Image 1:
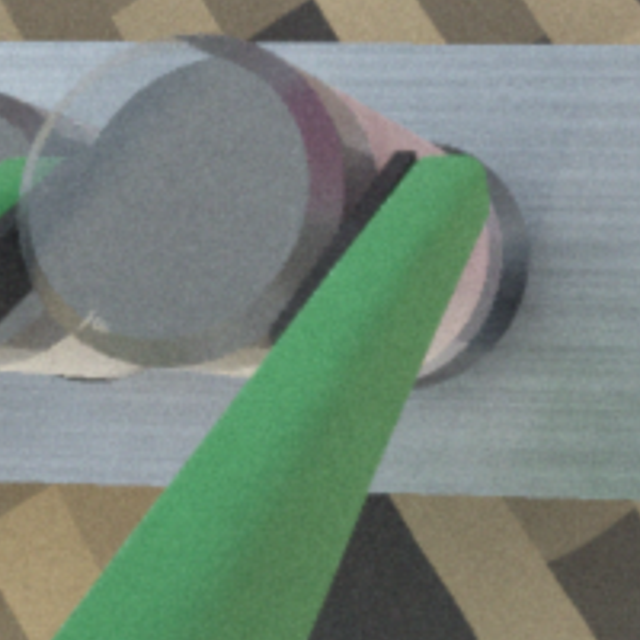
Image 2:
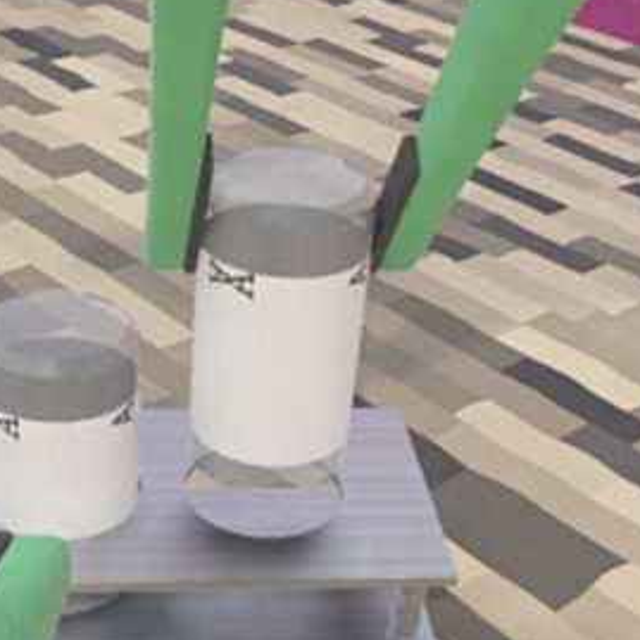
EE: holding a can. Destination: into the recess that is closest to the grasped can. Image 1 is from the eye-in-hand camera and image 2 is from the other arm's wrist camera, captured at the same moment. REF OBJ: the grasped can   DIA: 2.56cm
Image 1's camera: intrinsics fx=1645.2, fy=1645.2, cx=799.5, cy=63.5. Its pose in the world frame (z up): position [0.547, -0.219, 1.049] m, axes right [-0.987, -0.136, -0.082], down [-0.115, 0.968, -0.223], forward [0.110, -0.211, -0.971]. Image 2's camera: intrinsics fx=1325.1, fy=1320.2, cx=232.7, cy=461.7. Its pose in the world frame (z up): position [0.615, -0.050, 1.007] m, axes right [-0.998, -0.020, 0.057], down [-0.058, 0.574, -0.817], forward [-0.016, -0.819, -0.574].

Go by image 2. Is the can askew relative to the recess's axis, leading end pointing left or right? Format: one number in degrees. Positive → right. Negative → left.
0

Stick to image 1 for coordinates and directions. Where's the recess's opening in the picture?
(406, 263)

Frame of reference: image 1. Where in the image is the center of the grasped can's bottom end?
(386, 262)

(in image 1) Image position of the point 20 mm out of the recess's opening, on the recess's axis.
(341, 241)

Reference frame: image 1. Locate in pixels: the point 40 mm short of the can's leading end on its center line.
(222, 209)

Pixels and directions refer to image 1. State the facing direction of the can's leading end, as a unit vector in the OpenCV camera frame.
[0.08, 0.22, 0.97]

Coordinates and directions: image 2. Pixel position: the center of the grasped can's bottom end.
(266, 457)

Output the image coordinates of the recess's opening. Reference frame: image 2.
(263, 487)

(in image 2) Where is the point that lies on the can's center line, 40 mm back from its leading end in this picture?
(284, 236)

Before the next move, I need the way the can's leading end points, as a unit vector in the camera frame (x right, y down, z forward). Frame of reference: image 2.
[-0.05, 0.82, 0.58]

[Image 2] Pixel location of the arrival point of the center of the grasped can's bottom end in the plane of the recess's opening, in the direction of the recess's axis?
(263, 489)

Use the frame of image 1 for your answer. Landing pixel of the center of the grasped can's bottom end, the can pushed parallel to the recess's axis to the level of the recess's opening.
(406, 268)
